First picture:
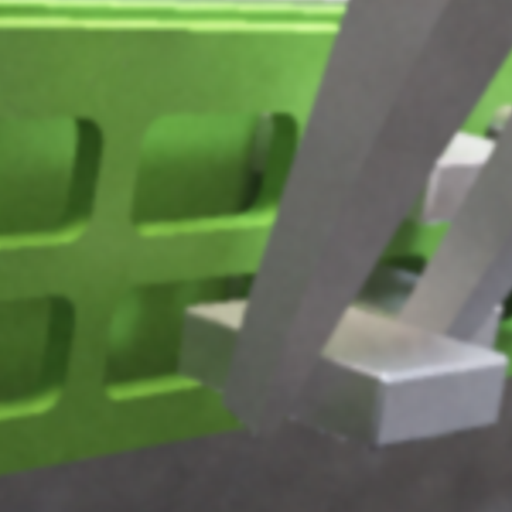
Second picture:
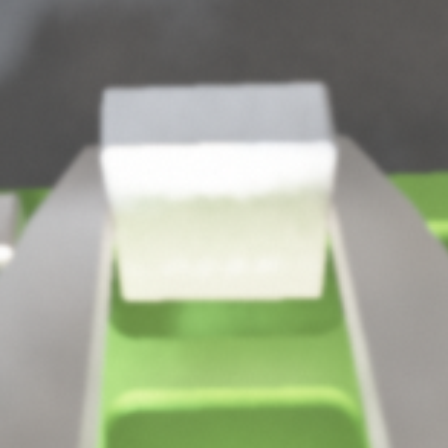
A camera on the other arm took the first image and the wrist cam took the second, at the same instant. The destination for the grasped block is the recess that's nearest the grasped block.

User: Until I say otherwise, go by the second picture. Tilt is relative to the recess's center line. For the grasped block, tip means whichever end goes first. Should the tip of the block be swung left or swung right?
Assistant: It should be swung right.

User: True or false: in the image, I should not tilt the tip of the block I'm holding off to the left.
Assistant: True

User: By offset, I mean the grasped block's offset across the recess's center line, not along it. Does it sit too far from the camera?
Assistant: No.

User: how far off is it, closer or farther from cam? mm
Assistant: closer, 3 mm

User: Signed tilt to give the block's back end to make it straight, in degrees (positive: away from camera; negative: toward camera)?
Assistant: +3°

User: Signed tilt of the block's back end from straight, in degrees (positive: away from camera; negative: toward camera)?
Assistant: -3°
